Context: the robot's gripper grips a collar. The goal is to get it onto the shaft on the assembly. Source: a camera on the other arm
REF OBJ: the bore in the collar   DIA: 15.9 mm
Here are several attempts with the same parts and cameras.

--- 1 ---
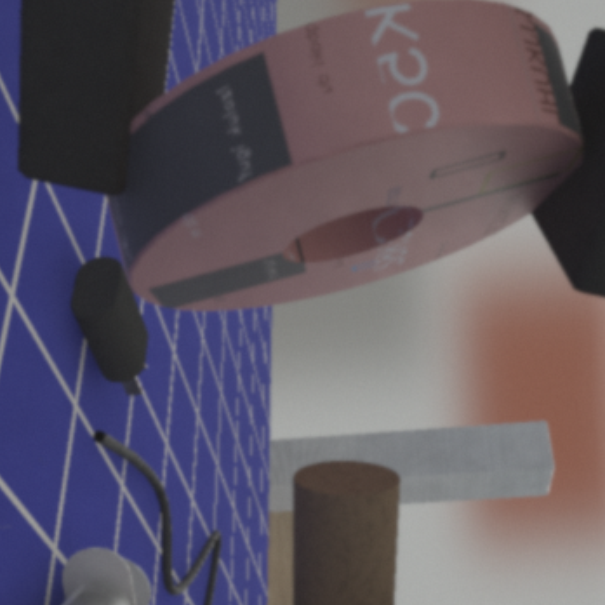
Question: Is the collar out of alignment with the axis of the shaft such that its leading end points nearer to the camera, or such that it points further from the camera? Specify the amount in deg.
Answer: Nearer, 20 deg
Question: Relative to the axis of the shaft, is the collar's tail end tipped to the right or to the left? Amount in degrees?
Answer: Left, 16 deg
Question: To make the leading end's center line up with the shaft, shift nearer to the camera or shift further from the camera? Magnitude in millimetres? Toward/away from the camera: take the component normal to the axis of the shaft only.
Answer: Further, 2.8 mm
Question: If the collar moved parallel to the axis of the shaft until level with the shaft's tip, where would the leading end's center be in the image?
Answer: (346, 484)
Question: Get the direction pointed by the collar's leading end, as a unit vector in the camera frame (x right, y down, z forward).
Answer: [0.25, 0.97, -0.01]

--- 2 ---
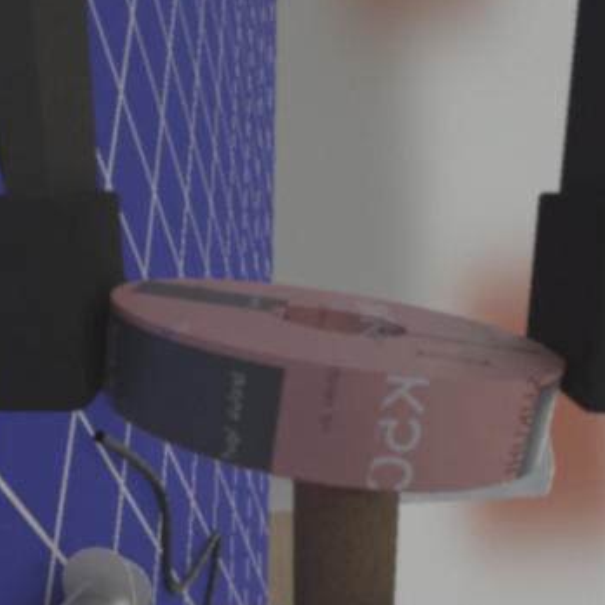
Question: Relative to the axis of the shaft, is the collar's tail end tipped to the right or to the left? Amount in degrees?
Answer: Right, 8 deg
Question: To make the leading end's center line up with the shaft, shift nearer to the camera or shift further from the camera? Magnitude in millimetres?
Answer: Further, 4.0 mm
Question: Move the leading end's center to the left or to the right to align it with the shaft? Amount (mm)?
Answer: Right, 3.0 mm
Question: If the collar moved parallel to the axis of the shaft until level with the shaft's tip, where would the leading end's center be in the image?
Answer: (321, 487)
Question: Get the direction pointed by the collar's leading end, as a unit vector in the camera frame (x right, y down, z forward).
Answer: [-0.14, 0.93, 0.35]

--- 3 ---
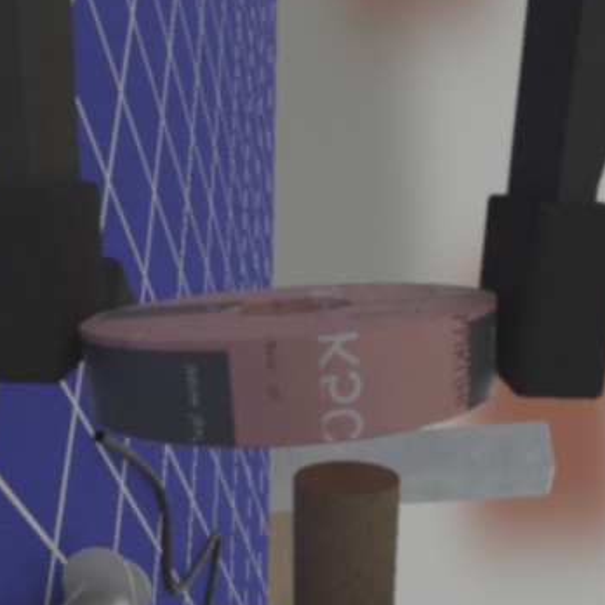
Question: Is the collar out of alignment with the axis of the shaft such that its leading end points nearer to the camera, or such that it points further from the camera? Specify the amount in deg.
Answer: Nearer, 2 deg
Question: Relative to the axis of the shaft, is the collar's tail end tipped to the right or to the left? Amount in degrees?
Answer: Left, 4 deg
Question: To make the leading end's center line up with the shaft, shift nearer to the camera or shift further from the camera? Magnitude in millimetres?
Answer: Nearer, 5.4 mm
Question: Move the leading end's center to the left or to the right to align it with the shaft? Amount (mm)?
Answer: Right, 6.9 mm
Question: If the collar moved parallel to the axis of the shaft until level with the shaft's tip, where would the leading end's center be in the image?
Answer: (292, 462)
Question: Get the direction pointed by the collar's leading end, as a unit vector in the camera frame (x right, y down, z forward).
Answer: [0.07, 0.94, 0.32]
